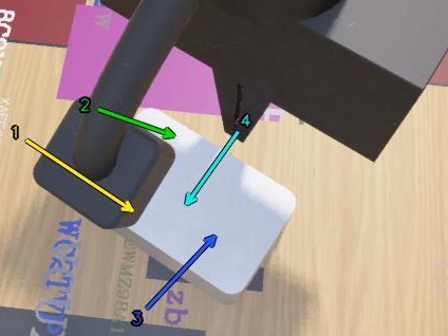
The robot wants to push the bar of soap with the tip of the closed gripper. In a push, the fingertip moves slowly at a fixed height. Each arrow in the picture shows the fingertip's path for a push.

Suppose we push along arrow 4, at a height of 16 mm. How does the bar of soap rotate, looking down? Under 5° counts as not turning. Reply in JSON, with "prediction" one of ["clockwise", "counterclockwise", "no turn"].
{"prediction": "no turn"}
